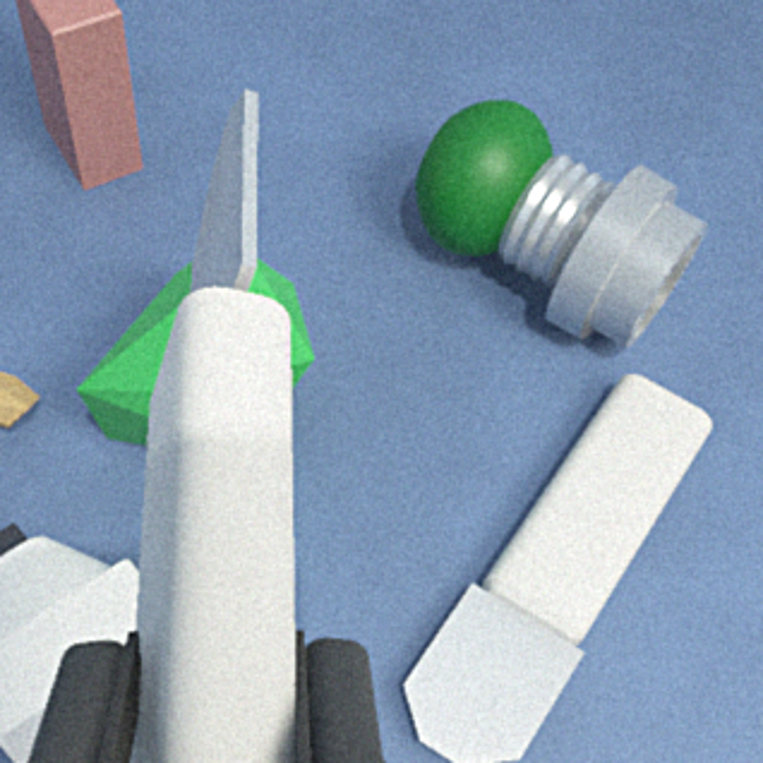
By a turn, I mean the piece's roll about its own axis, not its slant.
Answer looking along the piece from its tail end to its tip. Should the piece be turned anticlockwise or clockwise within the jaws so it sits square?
Anticlockwise
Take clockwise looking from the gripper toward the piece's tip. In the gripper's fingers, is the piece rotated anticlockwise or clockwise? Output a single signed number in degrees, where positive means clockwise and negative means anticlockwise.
16.5
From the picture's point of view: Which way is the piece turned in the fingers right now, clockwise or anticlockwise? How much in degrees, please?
Clockwise, 16.5°
